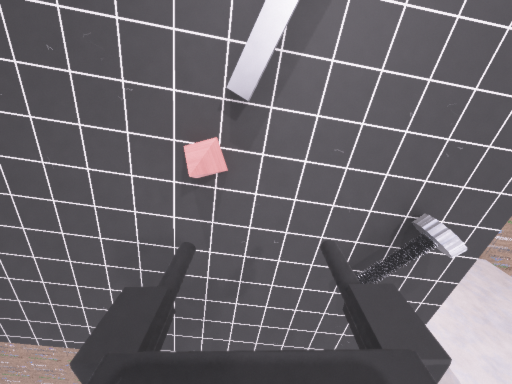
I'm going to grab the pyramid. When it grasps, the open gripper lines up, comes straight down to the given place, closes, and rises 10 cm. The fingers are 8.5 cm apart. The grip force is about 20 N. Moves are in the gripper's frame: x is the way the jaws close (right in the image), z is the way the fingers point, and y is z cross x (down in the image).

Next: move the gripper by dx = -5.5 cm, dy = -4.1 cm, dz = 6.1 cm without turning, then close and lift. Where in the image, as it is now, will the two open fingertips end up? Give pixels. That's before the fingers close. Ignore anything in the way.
(146, 166) and (242, 165)

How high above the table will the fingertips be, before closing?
3.3 cm

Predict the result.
It's held firmly, and lifts cleanly.
